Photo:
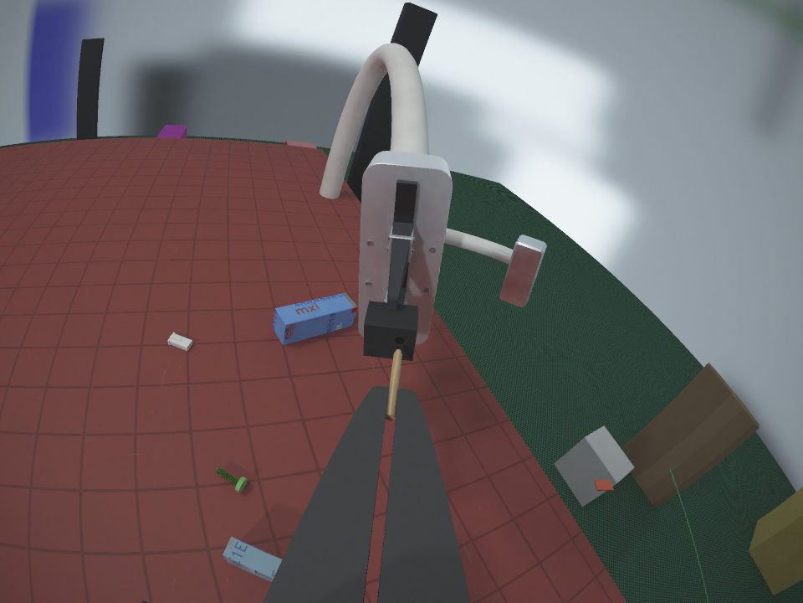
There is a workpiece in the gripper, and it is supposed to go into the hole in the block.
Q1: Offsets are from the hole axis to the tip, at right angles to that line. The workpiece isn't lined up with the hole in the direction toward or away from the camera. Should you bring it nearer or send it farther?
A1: Farther
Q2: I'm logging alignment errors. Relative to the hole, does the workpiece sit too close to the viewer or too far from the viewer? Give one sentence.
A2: It sits too close to the viewer.
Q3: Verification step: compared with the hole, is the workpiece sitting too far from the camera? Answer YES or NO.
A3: NO
